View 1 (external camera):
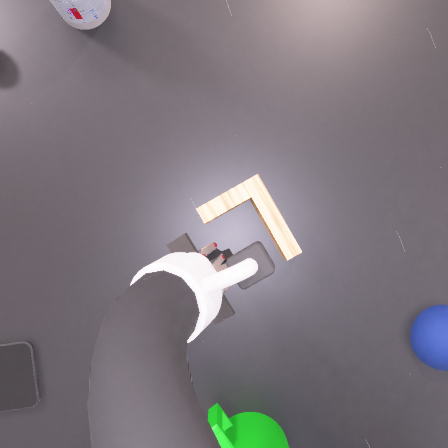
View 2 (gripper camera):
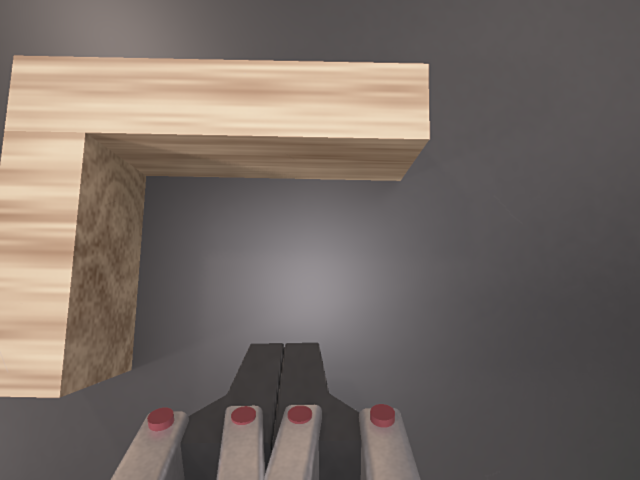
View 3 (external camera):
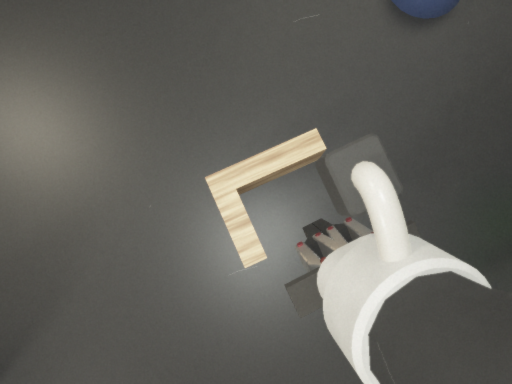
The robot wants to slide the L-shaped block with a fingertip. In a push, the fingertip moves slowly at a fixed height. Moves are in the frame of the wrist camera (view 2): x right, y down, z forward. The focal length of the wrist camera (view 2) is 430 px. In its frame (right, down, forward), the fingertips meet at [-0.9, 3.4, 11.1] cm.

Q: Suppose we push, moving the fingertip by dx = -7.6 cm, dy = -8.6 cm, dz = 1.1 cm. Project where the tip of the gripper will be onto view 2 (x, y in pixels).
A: [21, 55]

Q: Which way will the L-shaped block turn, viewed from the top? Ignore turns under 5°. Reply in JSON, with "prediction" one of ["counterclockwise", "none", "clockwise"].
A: {"prediction": "clockwise"}

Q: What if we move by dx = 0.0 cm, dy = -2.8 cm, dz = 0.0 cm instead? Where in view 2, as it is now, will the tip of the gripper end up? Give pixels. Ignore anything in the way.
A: [285, 261]
